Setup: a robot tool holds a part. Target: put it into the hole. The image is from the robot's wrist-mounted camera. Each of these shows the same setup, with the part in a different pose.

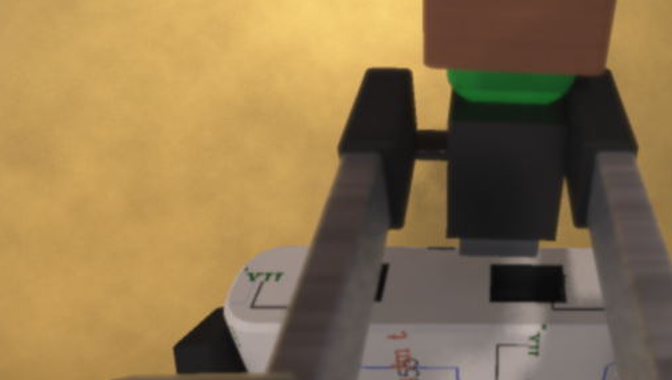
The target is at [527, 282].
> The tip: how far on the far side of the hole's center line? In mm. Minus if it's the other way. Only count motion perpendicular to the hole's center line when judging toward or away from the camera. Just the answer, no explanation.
2.8

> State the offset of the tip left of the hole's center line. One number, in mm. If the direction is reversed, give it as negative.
6.5

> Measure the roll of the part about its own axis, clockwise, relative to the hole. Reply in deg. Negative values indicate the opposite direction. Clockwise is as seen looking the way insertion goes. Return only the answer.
-1

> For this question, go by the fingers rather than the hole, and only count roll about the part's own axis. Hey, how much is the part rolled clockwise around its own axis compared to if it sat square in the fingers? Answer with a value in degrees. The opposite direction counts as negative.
0
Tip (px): [497, 240]

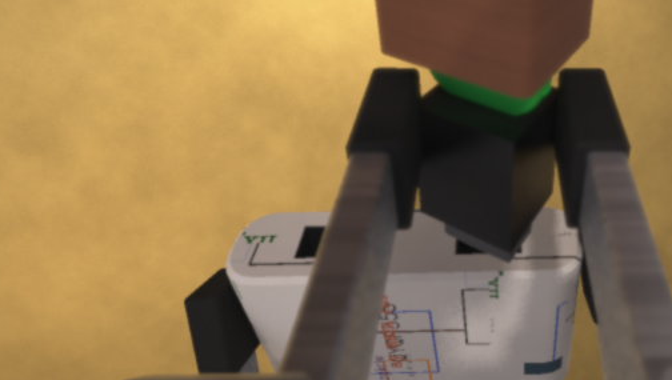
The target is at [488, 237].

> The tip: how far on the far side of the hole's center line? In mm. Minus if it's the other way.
-11.7

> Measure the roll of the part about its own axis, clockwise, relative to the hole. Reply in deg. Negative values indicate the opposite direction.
31

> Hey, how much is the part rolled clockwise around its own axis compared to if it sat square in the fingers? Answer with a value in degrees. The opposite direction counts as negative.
31
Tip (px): [488, 234]

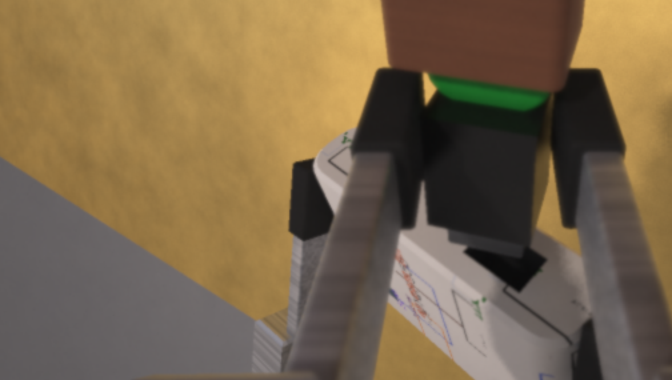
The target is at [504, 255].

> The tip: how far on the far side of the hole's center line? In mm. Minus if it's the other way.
2.5

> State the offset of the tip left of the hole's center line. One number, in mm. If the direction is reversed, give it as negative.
2.1

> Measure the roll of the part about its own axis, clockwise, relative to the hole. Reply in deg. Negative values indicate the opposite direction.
-26

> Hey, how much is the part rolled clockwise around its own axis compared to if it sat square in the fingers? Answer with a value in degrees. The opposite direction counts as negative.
16
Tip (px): [490, 234]

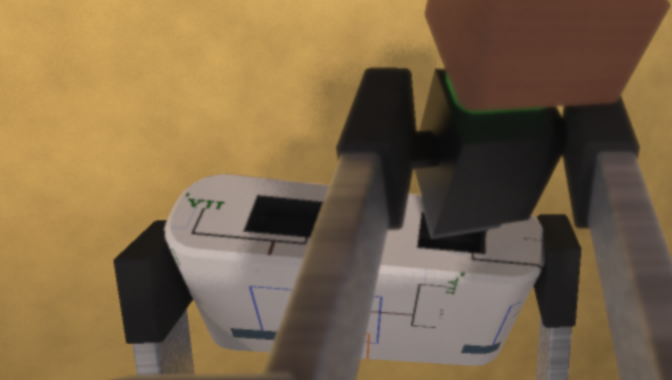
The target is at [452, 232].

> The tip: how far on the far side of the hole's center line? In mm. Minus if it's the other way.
-3.3

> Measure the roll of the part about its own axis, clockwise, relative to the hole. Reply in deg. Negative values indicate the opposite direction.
-19

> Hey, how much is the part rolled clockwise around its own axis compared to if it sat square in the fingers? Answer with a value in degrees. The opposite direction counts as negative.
-19
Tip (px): [459, 215]

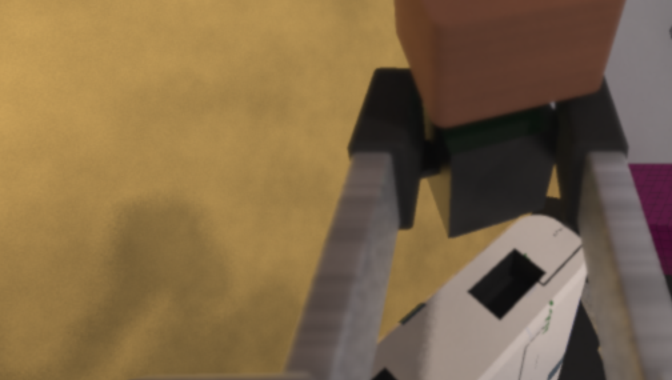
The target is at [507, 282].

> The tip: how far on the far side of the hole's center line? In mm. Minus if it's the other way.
8.5

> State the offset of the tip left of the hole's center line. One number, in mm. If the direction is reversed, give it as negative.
8.0

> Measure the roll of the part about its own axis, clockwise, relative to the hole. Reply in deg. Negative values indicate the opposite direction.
26

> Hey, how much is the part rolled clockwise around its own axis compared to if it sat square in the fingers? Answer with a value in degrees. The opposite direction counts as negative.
-21
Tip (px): [478, 211]

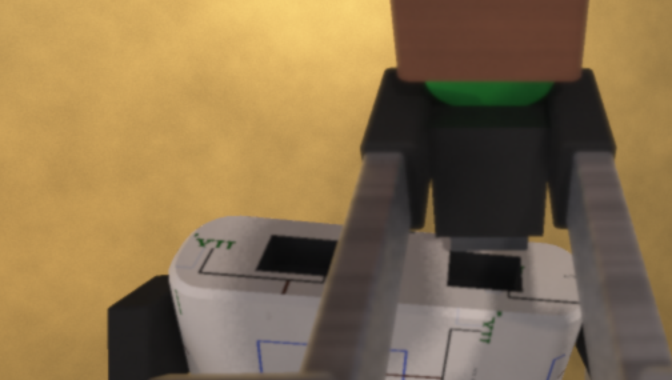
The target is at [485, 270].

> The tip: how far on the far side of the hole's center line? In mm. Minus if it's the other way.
2.6

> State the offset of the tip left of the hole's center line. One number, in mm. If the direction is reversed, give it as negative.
0.6

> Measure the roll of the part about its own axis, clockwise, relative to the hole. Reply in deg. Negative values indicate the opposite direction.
0

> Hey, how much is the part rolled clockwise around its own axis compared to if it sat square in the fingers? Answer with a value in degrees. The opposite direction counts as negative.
0
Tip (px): [489, 234]

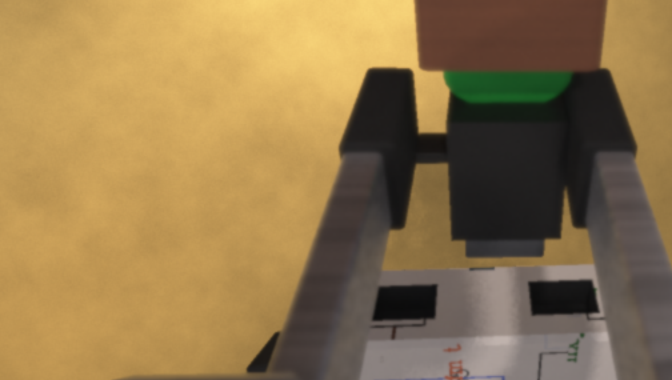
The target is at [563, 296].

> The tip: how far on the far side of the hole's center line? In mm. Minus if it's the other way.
-6.9

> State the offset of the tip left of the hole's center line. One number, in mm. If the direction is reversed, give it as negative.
13.8

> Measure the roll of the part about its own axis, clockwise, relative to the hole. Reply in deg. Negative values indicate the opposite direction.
1

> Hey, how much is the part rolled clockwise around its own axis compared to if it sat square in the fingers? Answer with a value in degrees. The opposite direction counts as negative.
0
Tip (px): [504, 241]

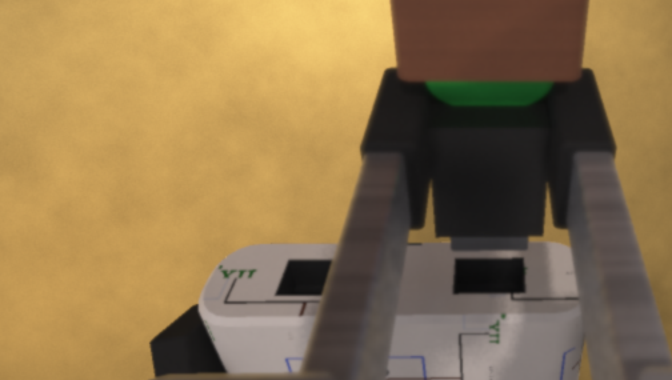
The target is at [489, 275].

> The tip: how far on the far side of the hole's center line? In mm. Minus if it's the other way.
0.0

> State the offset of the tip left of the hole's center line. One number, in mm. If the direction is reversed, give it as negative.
0.0

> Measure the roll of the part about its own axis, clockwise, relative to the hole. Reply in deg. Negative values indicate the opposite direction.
0

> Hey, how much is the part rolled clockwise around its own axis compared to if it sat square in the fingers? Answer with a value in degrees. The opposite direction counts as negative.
0
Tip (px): [489, 234]
